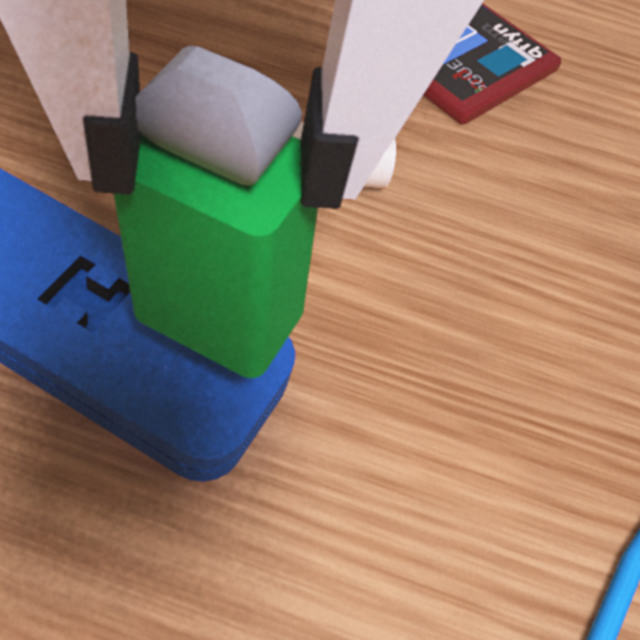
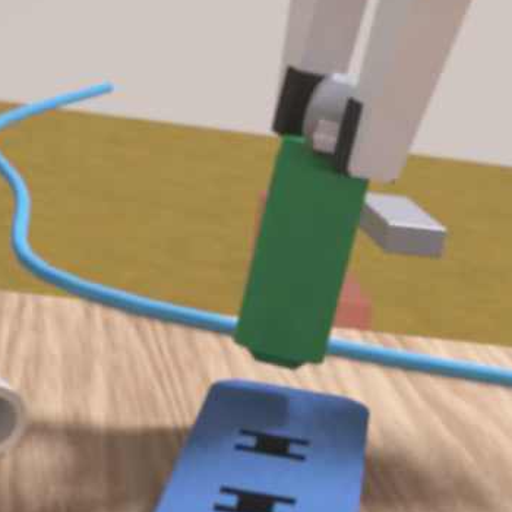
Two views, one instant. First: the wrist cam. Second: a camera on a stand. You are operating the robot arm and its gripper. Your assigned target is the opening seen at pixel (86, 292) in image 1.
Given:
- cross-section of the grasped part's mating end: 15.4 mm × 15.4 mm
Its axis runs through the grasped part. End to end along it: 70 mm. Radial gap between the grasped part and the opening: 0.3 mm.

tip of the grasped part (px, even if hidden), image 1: (219, 326)
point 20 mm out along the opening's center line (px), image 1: (83, 237)
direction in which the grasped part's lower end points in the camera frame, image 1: [-0.03, 0.56, 0.83]
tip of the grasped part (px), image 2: (276, 359)
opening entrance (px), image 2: (272, 444)
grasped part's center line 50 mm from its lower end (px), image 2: (324, 162)
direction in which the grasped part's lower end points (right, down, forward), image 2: [-0.23, 0.92, 0.32]
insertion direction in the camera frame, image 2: [-0.15, 0.96, 0.25]
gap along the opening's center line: 0.011 m
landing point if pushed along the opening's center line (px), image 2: (269, 402)
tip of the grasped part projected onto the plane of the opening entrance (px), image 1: (214, 352)
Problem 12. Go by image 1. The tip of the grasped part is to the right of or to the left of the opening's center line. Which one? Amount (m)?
right, 0.030 m
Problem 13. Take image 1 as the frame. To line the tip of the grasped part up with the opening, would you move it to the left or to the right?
left
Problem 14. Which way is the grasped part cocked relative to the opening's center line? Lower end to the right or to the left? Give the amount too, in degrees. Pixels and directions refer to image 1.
right, 6 degrees
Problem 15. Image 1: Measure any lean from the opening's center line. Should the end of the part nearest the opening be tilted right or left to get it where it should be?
left
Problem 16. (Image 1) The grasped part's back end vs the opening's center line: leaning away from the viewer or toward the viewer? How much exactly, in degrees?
toward, 2 degrees
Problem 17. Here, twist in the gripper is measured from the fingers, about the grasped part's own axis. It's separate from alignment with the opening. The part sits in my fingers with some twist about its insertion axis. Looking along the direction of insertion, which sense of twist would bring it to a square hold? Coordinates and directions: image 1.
Counterclockwise
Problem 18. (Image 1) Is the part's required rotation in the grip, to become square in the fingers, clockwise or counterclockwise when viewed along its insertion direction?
Counterclockwise
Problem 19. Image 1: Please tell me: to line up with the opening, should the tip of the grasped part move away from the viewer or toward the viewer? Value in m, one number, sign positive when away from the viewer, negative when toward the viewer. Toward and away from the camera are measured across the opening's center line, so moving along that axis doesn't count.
0.015
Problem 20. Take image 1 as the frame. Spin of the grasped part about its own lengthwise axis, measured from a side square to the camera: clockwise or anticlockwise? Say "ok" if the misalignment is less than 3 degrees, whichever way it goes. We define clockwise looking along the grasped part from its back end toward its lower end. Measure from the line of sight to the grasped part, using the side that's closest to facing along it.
clockwise
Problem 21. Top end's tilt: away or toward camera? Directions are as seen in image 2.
toward
